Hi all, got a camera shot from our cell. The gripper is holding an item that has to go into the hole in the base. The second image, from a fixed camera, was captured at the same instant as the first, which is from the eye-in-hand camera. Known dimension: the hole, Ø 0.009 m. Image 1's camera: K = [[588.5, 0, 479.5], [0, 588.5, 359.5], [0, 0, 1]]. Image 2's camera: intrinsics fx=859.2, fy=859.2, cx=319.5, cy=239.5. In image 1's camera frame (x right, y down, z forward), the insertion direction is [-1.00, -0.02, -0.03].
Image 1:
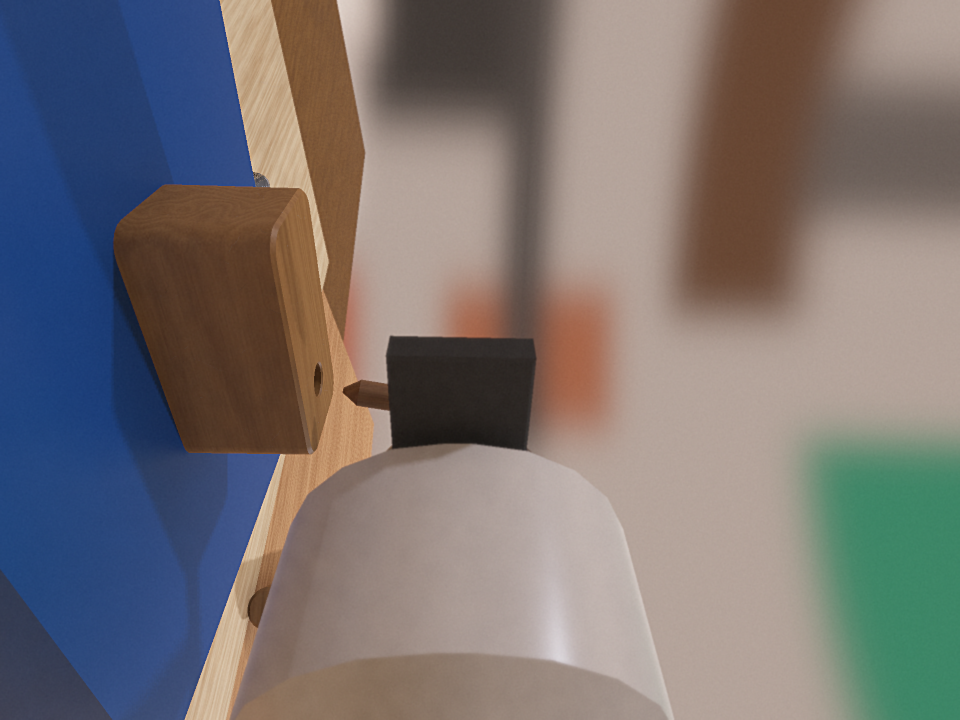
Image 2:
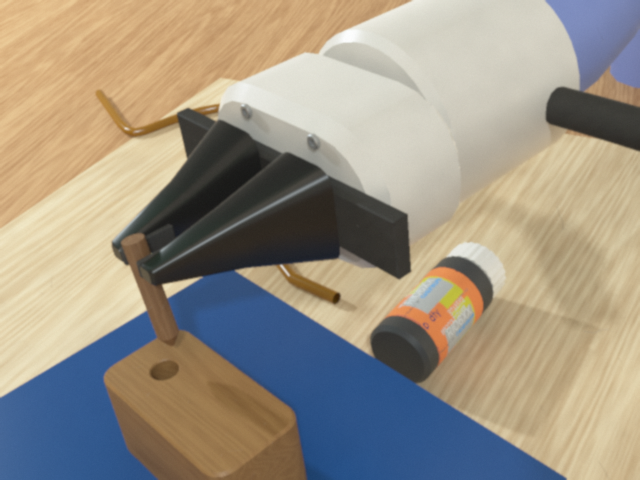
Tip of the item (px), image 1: (343, 390)
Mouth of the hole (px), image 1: (318, 379)
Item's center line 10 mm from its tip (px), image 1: (381, 396)
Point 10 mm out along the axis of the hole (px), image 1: (356, 380)
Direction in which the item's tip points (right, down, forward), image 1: [-0.98, -0.17, -0.14]
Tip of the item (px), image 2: (172, 345)
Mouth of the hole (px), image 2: (164, 369)
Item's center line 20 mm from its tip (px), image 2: (152, 291)
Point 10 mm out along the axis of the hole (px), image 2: (157, 345)
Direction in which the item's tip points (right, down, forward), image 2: [0.23, 0.87, 0.44]
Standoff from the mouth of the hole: 7.3 mm
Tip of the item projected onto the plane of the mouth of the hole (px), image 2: (177, 362)
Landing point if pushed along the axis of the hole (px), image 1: (314, 389)

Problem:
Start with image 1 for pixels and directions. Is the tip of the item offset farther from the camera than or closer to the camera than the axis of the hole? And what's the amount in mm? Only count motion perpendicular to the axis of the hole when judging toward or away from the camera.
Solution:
3.8 mm closer

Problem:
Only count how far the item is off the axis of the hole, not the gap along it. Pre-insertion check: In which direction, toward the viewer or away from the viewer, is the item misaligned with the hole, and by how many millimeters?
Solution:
Toward the viewer, 3.8 mm

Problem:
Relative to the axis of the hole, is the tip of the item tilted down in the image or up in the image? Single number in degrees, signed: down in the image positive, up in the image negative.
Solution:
-8

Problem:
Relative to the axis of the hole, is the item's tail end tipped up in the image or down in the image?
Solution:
Down

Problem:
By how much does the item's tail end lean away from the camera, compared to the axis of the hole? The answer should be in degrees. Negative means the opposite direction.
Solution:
7

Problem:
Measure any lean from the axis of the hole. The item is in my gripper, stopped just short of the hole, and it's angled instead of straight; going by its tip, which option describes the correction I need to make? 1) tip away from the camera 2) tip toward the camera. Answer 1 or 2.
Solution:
1
